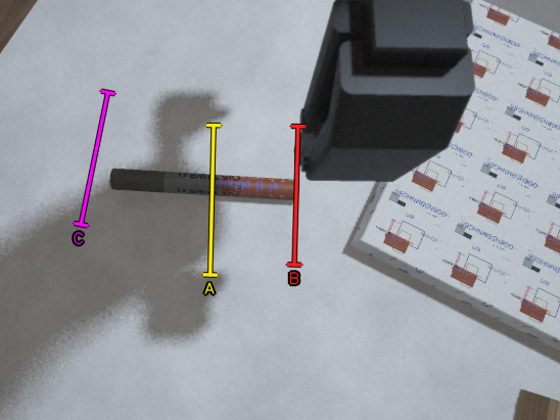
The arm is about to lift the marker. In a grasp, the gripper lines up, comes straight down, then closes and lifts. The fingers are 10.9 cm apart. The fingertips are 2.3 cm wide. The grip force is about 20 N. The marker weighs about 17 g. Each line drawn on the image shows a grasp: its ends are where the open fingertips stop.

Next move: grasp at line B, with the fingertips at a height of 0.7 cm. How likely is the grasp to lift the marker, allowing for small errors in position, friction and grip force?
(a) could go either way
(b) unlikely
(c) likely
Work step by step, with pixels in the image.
Open fingertips: (294, 264) and (298, 126)
Way in: clear.
The fingers overlap it by 0.9 cm from their tips.
Width at the pads: 1.5 cm
Once gripped, the pads press on it head-on.
Weight: about 17 g
Center of mass: (204, 184), 6.6 cm horizontally from the middle of where it's gripped
The pads can hold that.
Answer: c
